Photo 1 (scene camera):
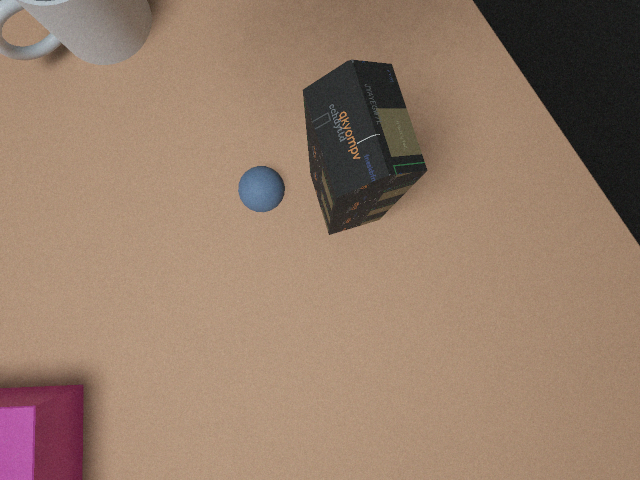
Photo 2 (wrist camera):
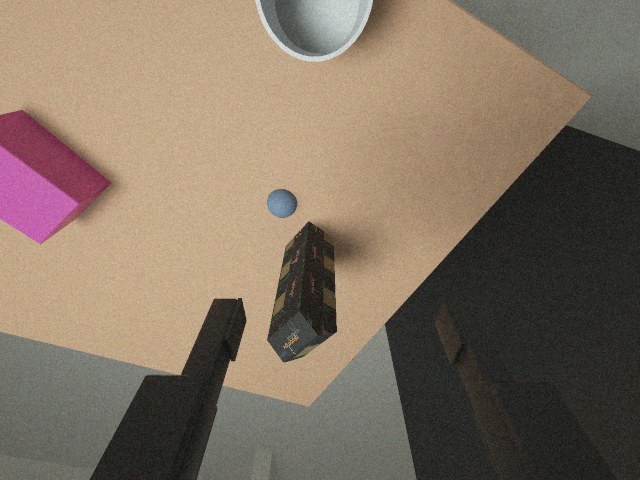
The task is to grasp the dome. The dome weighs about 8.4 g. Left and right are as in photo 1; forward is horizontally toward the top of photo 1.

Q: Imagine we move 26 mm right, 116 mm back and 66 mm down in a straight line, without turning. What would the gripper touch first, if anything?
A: The carton
